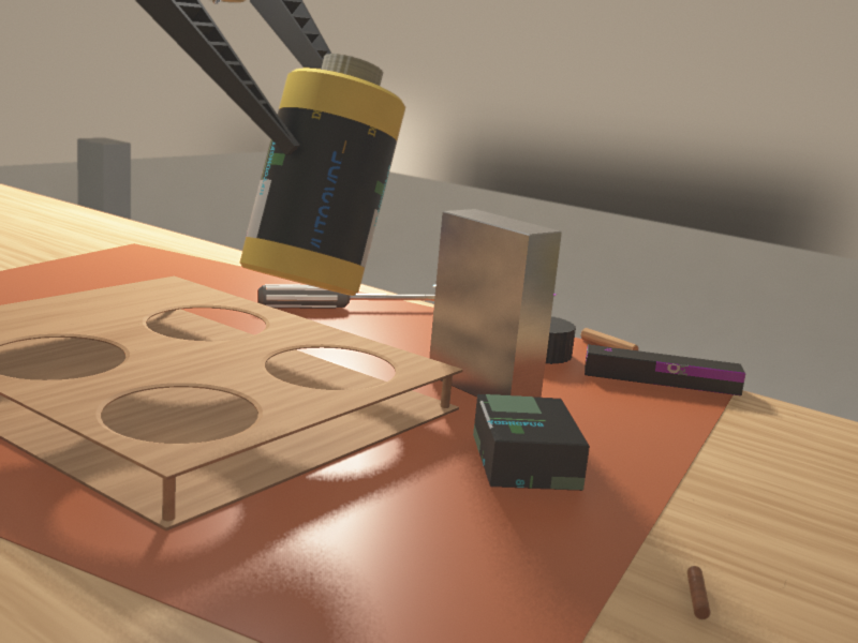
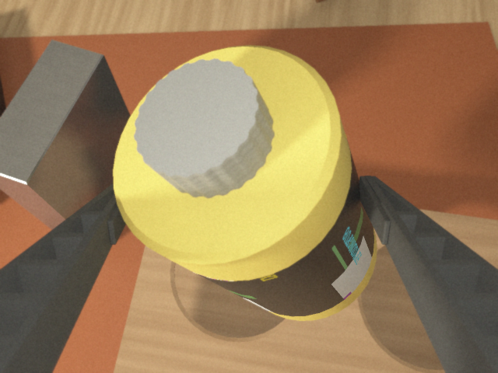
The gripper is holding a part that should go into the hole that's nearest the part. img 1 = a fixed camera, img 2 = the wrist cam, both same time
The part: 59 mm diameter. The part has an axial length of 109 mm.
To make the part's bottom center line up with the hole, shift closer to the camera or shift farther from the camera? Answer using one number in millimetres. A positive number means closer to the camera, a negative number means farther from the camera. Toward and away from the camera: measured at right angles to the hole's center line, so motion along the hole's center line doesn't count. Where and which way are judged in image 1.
-22
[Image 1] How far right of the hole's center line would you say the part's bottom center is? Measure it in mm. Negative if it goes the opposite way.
-18
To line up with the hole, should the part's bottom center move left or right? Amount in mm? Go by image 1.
right, 18 mm
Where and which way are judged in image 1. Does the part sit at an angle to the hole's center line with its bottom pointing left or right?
left
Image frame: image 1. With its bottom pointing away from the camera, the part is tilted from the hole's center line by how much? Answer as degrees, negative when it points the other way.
-15.6
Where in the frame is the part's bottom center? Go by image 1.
(298, 281)
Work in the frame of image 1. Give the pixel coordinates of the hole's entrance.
(330, 365)
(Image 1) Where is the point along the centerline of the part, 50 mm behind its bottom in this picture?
(324, 181)
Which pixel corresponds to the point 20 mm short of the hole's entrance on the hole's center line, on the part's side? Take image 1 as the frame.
(332, 329)
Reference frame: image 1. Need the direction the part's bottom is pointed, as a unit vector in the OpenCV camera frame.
[-0.25, 0.97, -0.01]
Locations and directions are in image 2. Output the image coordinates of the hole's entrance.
(239, 269)
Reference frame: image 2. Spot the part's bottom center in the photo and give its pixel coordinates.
(304, 249)
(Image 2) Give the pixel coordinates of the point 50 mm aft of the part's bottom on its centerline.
(270, 208)
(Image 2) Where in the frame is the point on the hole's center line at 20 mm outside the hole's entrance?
(238, 260)
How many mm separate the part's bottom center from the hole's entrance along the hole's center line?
50 mm
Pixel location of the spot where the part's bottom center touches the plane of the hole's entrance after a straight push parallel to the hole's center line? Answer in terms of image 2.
(294, 275)
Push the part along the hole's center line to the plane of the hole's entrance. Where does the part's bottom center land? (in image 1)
(293, 378)
